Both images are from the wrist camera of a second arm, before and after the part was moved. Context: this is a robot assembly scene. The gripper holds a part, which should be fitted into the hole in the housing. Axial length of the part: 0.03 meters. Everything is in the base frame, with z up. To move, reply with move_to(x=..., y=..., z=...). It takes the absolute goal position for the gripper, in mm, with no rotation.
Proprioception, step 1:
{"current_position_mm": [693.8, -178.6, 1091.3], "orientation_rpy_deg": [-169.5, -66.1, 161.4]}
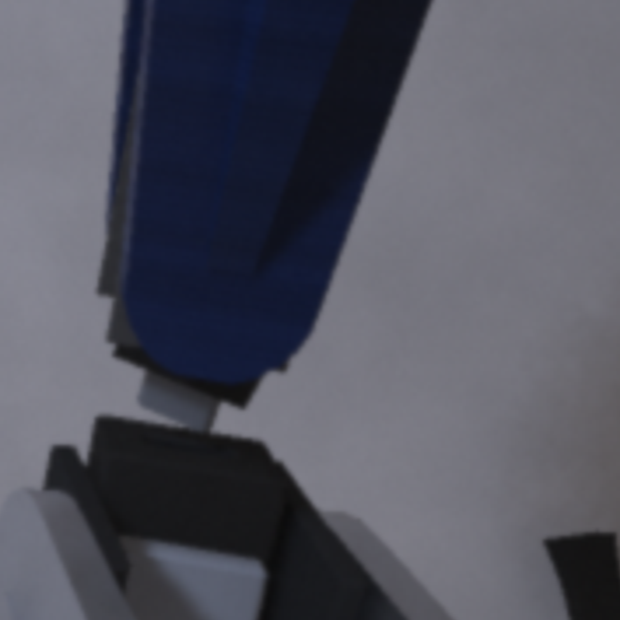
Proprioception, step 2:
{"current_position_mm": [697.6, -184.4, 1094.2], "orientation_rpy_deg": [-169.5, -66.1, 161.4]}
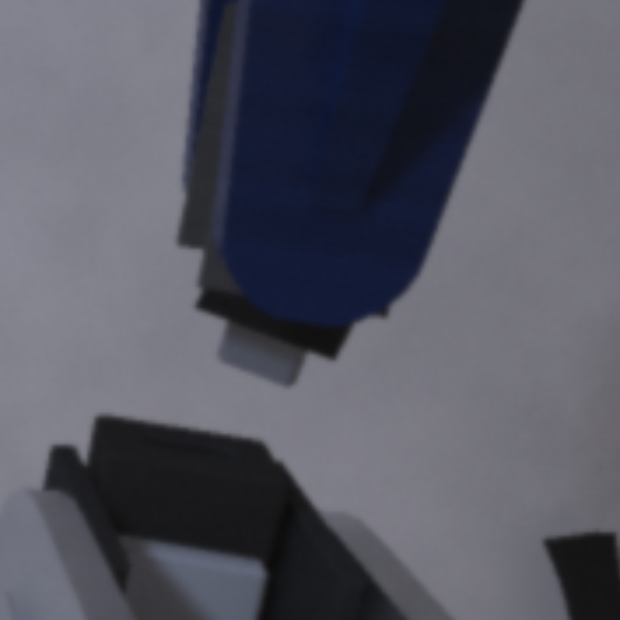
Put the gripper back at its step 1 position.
move_to(x=693.8, y=-178.6, z=1091.3)
